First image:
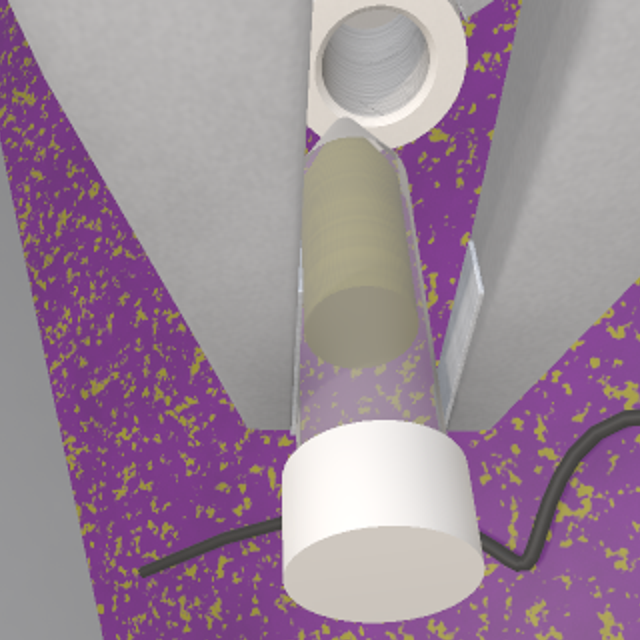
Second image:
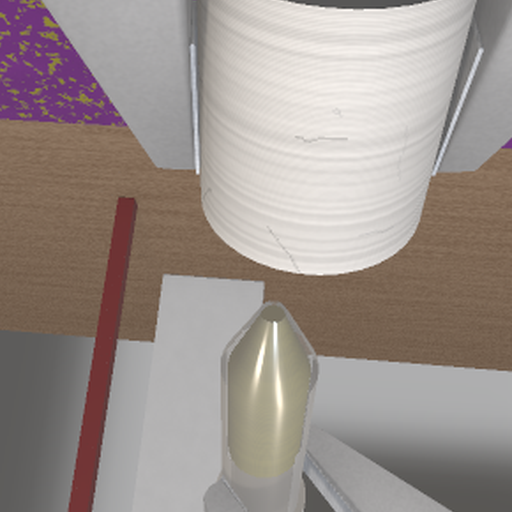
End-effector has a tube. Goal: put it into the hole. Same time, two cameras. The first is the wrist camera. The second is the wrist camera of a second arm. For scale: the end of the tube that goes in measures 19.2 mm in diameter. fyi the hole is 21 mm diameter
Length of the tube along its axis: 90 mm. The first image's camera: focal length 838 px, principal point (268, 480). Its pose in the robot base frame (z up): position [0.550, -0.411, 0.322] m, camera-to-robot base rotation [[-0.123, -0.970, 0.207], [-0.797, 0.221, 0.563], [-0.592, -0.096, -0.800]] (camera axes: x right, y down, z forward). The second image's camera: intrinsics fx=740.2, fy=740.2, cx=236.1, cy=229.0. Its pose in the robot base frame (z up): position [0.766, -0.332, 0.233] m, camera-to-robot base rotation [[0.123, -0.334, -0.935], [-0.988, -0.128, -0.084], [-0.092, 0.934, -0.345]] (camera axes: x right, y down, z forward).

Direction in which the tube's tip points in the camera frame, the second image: [0.01, -0.68, -0.73]
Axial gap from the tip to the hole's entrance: 23.7 mm
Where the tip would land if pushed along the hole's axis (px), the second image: (281, 213)
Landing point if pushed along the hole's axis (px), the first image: (342, 63)
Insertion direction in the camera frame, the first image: [0.04, -0.79, 0.61]
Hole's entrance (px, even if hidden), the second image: (310, 194)
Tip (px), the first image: (344, 129)
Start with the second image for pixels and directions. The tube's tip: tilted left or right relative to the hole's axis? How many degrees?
0°
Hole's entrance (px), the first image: (375, 69)
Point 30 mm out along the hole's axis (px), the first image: (382, 155)
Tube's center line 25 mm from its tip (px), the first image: (351, 219)
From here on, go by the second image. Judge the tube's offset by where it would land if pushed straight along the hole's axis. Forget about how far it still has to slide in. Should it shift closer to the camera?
No
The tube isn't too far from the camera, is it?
No, it isn't.
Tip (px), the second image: (273, 311)
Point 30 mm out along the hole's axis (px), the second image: (296, 314)
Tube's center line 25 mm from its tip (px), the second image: (268, 385)
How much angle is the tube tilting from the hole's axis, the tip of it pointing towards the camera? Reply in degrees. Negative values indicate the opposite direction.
3
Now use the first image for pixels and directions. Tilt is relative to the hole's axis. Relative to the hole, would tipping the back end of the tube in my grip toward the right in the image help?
No
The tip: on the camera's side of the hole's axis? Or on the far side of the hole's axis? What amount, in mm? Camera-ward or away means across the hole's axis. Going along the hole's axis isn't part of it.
2.0 mm to the camera's side
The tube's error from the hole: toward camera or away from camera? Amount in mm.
Toward camera, 2.0 mm.
